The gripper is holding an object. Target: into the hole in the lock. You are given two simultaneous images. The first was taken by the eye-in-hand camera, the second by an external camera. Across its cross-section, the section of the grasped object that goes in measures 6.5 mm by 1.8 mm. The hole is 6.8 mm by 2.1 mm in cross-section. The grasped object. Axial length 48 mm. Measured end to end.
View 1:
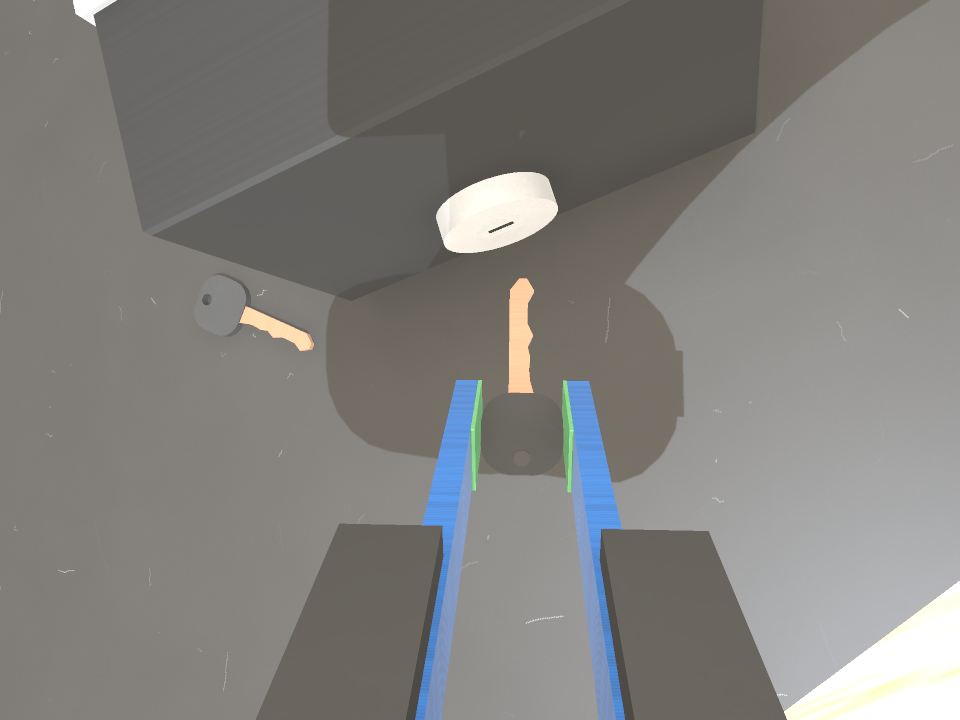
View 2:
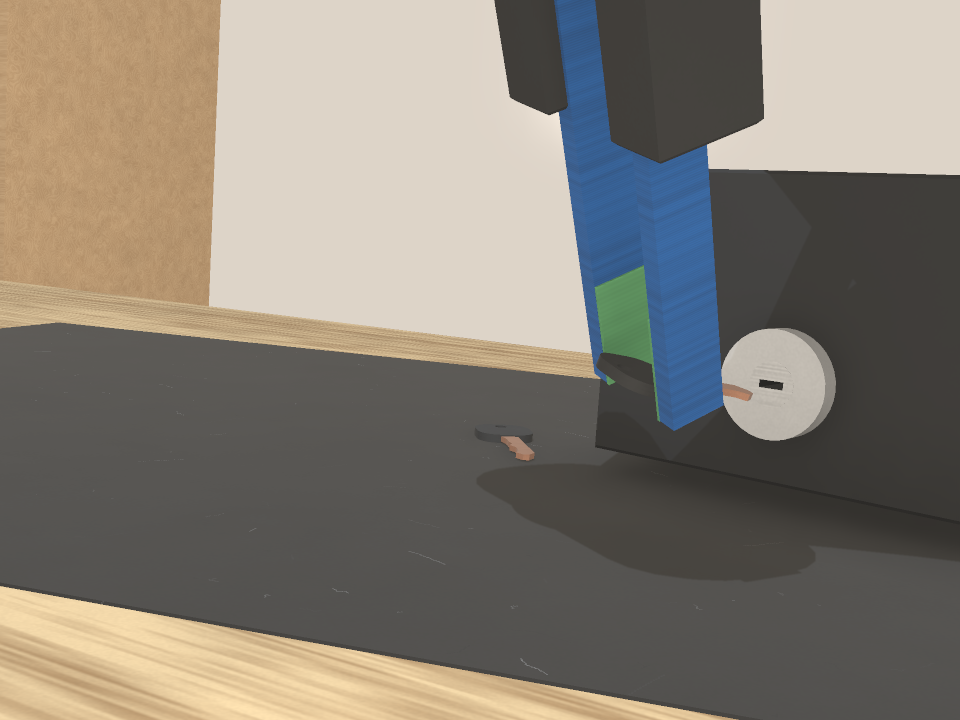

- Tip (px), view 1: (523, 279)
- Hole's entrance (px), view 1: (501, 227)
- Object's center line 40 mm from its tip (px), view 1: (521, 441)
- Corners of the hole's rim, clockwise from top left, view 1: (487, 231), (512, 220), (514, 223), (490, 233)
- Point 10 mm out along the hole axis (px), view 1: (513, 263)
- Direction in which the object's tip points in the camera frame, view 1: [0.02, -0.97, 0.23]
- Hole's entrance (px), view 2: (771, 384)
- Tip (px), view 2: (749, 394)
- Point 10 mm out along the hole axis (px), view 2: (754, 387)
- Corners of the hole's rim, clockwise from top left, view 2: (759, 379), (783, 382), (782, 390), (758, 386)
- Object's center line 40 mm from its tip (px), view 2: (635, 375)
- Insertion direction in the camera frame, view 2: [0.63, -0.05, 0.77]
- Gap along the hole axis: 14.3 mm
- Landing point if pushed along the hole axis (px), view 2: (773, 390)
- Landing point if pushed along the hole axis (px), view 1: (505, 227)
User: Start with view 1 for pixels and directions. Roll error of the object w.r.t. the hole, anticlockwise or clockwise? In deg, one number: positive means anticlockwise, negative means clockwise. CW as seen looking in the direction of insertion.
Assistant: -17
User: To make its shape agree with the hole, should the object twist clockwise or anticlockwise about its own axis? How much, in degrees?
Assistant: Anticlockwise, 17°
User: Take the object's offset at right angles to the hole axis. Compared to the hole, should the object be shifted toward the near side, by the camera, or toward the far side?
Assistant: Toward the near side, 1.3 mm.
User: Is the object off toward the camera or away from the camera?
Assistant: away from the camera
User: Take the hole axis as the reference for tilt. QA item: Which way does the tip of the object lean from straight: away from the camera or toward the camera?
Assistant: The tip leans 5° away from the camera.
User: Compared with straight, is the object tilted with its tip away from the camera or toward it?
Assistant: It's tilted with its tip away from the camera.
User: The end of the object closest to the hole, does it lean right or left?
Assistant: It leans right.
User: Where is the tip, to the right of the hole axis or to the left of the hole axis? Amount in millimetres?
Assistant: Right, 1.1 mm
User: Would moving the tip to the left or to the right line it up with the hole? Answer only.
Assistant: Left
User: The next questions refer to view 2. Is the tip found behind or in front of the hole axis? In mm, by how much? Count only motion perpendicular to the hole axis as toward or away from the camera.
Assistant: In front, 0.4 mm
